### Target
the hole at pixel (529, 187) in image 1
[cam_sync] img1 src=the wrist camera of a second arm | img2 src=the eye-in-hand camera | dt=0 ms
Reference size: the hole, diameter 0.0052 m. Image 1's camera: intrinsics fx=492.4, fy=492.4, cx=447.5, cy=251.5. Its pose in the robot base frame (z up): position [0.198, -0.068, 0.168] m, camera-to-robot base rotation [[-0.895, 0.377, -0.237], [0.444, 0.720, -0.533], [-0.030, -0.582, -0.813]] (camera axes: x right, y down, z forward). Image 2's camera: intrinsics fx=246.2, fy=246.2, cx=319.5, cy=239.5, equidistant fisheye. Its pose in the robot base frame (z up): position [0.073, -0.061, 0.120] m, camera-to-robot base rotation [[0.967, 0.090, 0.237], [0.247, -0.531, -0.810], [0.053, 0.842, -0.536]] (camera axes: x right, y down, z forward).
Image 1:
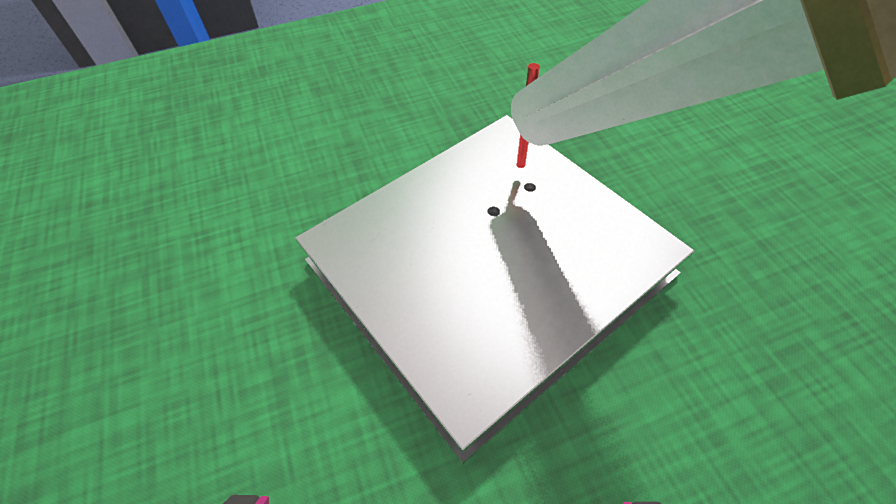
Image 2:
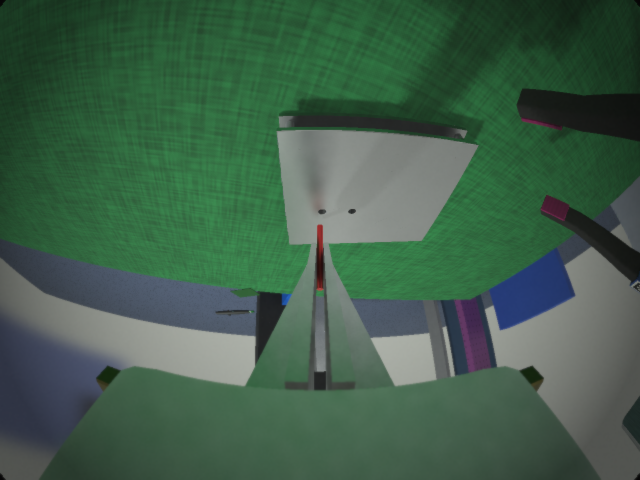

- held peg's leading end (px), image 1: (520, 165)
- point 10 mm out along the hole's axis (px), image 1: (532, 169)
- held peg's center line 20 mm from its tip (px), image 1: (526, 124)
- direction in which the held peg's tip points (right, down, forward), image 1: [0.01, 0.63, 0.78]
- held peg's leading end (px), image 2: (319, 225)
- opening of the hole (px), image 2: (322, 211)
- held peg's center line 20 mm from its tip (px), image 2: (319, 252)
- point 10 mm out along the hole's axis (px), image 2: (323, 224)
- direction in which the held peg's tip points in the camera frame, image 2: [0.00, -0.86, 0.51]
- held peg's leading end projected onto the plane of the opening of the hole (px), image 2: (319, 219)
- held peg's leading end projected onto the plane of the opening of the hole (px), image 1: (519, 175)
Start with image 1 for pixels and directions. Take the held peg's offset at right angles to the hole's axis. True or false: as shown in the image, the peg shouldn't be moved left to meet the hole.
True
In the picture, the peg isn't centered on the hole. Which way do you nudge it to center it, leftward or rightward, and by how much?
Rightward, 5 mm
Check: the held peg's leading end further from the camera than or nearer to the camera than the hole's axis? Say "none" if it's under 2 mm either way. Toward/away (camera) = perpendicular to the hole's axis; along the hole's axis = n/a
further
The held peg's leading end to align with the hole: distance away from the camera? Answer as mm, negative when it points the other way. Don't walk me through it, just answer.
-6
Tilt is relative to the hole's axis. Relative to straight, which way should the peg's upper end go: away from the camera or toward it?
Its upper end should go toward the camera.
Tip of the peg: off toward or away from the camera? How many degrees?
Toward, 4°
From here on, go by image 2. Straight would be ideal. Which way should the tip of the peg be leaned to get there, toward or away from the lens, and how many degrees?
Away from the lens, 2°
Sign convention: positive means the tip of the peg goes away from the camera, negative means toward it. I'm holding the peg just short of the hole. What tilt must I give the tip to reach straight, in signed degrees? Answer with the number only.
2
